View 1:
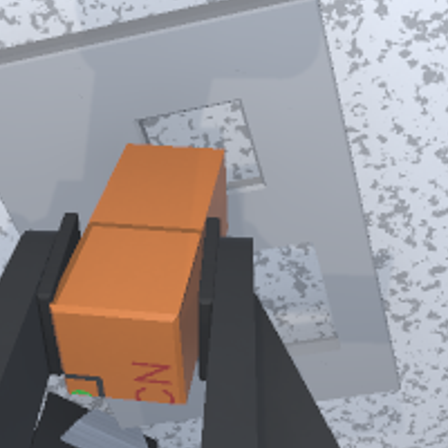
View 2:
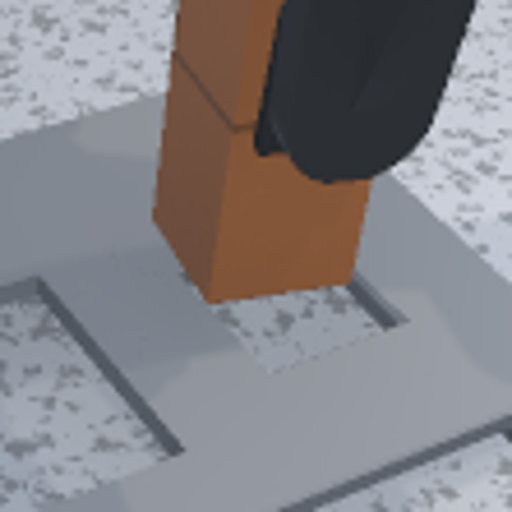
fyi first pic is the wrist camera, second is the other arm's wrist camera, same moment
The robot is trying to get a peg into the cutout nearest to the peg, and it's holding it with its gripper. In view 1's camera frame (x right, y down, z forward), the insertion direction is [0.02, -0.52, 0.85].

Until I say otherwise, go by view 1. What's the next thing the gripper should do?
Tilt the peg's tail end 6 degrees right, pivoting on its tip. Roll it 13 degrees counterclockwise, as seen from its tail end. Shift the peg 2.6 mm right and 3.9 mm towards the camera. Then guide it straight in.

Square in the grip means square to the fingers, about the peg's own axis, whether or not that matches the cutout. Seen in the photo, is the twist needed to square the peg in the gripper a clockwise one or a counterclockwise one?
It's a clockwise twist.

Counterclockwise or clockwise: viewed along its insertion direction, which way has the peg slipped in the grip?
It has slipped counterclockwise in the grip.
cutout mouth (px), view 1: (201, 155)
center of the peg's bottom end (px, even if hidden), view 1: (179, 184)
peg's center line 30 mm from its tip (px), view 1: (127, 335)
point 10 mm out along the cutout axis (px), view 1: (196, 196)
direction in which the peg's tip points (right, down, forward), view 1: [0.13, -0.51, 0.85]
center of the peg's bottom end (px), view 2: (248, 255)
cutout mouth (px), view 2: (289, 294)
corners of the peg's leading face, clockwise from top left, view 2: (158, 226), (284, 209), (341, 285), (210, 305)
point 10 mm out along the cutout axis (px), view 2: (308, 214)
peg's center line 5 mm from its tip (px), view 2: (255, 212)
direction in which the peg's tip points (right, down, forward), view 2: [-0.04, 0.76, 0.65]
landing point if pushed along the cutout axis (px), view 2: (243, 277)
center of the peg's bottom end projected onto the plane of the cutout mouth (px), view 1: (181, 173)

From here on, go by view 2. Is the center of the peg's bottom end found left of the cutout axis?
yes
